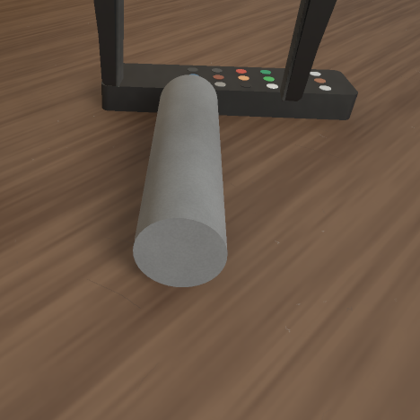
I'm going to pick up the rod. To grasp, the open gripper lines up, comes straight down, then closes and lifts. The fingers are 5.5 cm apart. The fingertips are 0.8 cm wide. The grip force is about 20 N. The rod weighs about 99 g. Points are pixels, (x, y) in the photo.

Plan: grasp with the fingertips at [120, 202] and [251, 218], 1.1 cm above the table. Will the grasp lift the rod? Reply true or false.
true
